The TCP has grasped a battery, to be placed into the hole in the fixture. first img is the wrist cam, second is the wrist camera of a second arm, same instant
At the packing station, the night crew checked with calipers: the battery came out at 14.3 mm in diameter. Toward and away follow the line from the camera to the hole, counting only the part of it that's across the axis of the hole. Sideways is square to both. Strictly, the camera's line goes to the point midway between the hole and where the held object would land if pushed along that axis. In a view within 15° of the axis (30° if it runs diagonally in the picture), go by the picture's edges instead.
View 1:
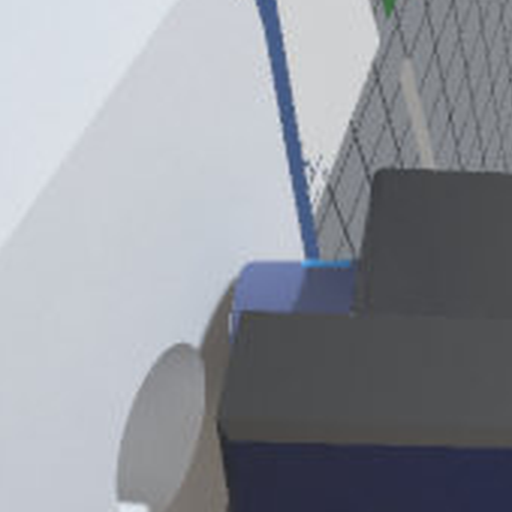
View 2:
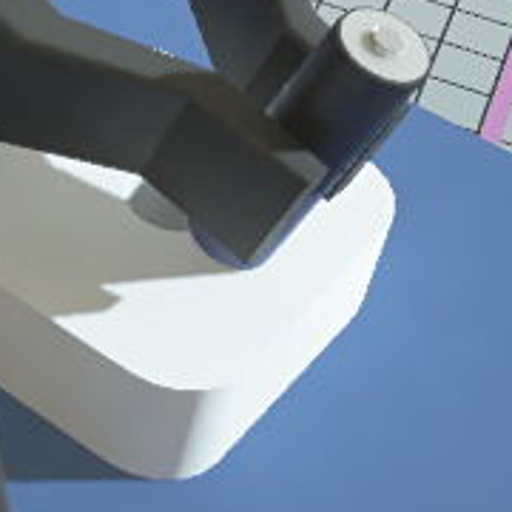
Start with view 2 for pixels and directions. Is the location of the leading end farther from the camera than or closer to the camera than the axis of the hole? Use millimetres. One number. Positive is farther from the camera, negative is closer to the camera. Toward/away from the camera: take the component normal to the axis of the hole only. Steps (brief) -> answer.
View 2: leading end at [229, 233], hole at [171, 198]
View 1: leading end at [246, 344], hole at [163, 434]
Let g be the gap along the axis, d the offset away from view 2's camera, and s the offset to the right in view 2
s ≈ 10.1 mm
In view 2 it looks -2.9 mm out along the axis: 0.73 g + 0.69 d - 0.01 s = -2.9
In view 1 it looks 4.6 mm out along the axis: 0.93 g - 0.37 d + 0.06 s = 4.6
Solving: g = 1.9 mm, d = -6.1 mm
Answer: -6.1

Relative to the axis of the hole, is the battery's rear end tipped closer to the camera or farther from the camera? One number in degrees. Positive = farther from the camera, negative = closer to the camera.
-5

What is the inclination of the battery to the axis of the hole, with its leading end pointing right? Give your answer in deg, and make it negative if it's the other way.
-15

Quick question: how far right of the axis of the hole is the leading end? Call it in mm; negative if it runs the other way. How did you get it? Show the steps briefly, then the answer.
Leading end at [229, 233], hole at [171, 198]
Gap along the axis ≈ 1.9 mm
Pushed straight in, it lands at [227, 241]
Its miss has a component of 65.0 px right
Scale that way ≈ 6.46 px/mm
Offset = 65.0 / 6.46 = 10.1 mm
Answer: 10.1

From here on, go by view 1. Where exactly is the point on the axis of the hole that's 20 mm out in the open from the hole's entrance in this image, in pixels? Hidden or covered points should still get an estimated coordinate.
[403, 486]

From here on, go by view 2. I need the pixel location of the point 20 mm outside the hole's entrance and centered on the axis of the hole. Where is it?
[194, 110]

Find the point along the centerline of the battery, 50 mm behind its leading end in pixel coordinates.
[384, 44]

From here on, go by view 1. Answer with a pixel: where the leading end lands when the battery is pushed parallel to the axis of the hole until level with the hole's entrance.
[225, 339]

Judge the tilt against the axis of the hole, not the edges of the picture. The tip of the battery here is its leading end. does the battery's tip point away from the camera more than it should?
no
